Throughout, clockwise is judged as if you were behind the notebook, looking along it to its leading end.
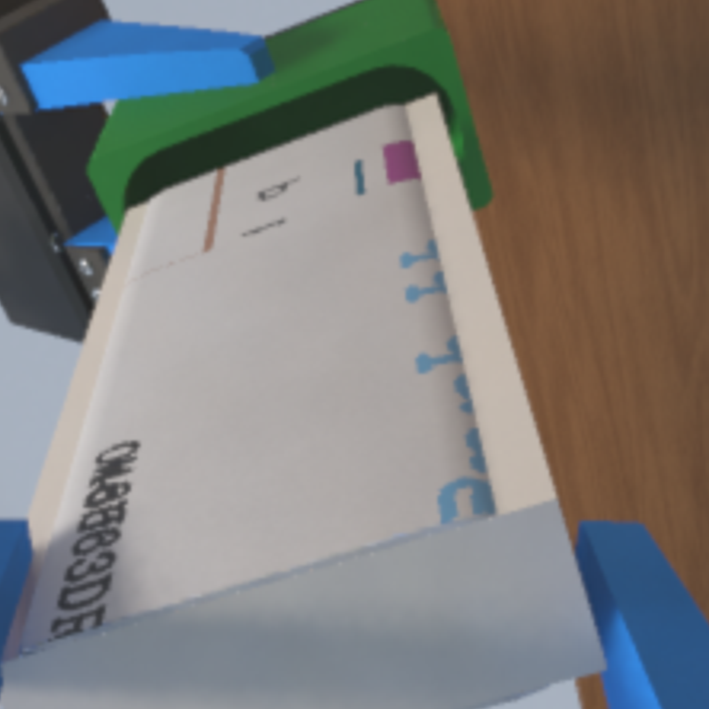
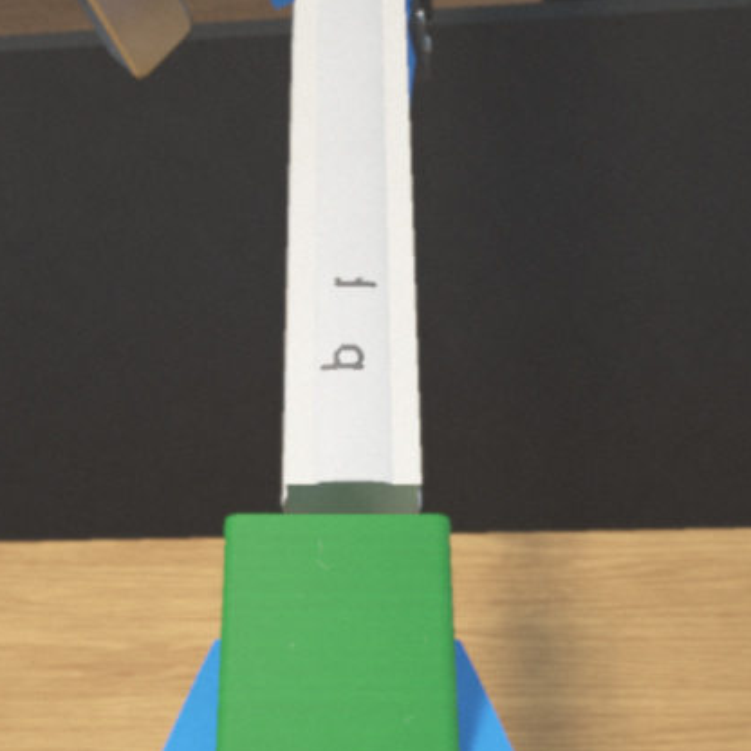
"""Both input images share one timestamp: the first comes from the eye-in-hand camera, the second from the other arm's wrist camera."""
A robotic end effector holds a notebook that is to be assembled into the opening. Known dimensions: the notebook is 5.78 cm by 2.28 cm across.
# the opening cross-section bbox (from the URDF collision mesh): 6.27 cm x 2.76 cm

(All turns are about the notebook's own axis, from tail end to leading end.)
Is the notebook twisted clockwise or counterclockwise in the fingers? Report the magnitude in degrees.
counterclockwise, 21°
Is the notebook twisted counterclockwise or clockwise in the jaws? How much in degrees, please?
counterclockwise, 21°
